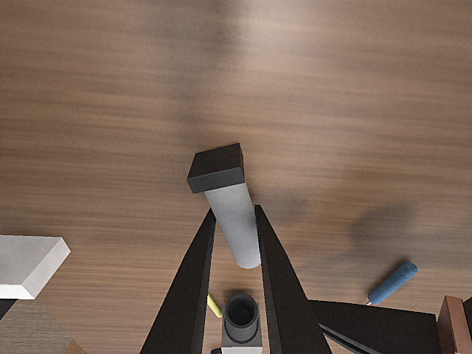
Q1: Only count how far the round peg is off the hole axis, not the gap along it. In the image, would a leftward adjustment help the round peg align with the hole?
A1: Yes
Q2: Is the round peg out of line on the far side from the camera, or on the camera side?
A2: On the far side from the camera, 4.8 mm.
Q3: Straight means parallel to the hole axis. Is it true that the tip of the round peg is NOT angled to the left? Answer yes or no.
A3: yes
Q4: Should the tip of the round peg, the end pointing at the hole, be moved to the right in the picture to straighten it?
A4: No
